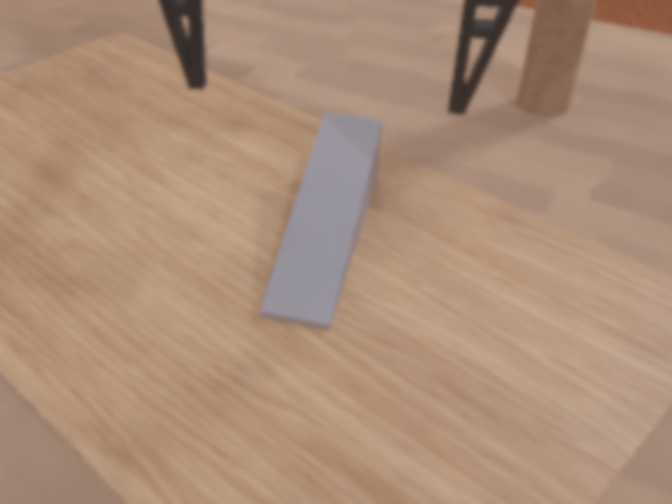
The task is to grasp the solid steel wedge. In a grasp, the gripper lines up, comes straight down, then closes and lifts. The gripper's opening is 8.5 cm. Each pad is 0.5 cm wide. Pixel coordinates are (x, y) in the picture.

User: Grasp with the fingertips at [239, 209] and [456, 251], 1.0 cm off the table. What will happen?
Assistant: It's held firmly, and lifts cleanly.
